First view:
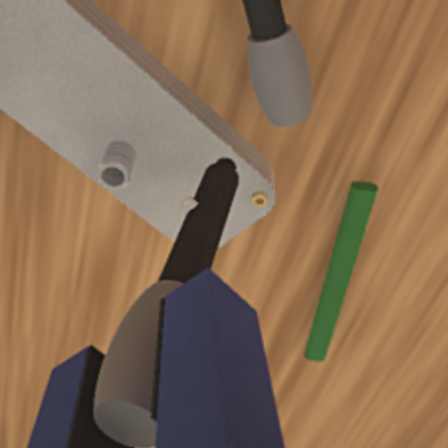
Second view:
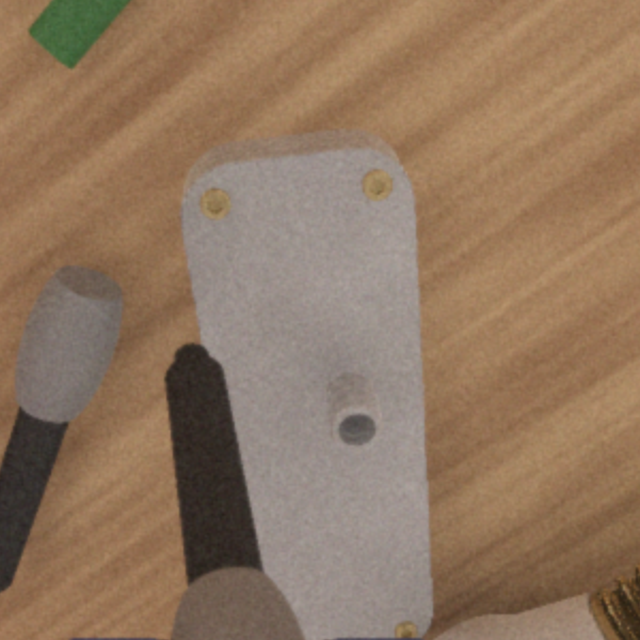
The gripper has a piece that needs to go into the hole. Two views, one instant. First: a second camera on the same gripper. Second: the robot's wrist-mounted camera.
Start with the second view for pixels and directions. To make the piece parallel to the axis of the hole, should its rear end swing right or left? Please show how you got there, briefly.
Leading end at (191, 357)
30 mm back along its center line: (214, 505)
If it were straight, that would be at (180, 483)
The difference has a component of 29.9 px right
At about 8.72 px/mm, that's 29.9 / 8.72 = 3.4 mm
Its rear end leans asin(3.4 / 30) = 7° that way, so its leading end points left
Answer: Left

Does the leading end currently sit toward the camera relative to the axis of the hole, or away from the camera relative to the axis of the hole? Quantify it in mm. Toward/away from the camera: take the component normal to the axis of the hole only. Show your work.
The second view: leading end at (191, 357), hole at (357, 429)
The first view: leading end at (226, 165), hole at (113, 176)
Let g be the gap along the axis, d the offset away from the second view's camera, and s the offset to the right in the second view
s ≈ -23.5 mm
In the second view it looks -15.1 mm out along the axis: 0.56 g + 0.82 d + 0.12 s = -15.1
In the first view it looks -10.8 mm out along the axis: 0.61 g - 0.36 d + 0.71 s = -10.8
Solving: g = 0.6 mm, d = -15.4 mm
Answer: Toward, 15.4 mm

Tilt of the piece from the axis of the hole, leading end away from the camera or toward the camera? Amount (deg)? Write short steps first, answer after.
If it were straight, the piece would be seen about 29° from end-on
It's seen about 36° from end-on
Its rear end leans 36 - 29 = 7° away from the camera, so its leading end points toward the camera
Answer: Toward, 7 degrees

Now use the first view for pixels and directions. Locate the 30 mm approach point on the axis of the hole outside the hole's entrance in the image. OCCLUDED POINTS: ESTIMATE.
(83, 263)

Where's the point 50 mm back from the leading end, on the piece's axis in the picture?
(164, 328)

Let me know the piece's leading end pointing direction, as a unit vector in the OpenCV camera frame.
[0.24, -0.50, 0.83]

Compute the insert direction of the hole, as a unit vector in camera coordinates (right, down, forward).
[0.07, -0.53, 0.85]

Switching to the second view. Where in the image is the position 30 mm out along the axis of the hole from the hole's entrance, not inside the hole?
(385, 562)

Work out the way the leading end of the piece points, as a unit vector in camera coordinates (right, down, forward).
[-0.21, -0.58, 0.79]

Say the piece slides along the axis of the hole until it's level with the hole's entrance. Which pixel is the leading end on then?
(191, 355)

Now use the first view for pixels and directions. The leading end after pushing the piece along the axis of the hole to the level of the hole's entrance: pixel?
(226, 164)

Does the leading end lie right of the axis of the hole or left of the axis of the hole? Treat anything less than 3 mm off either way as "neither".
Right

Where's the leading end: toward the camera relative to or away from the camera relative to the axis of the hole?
Toward
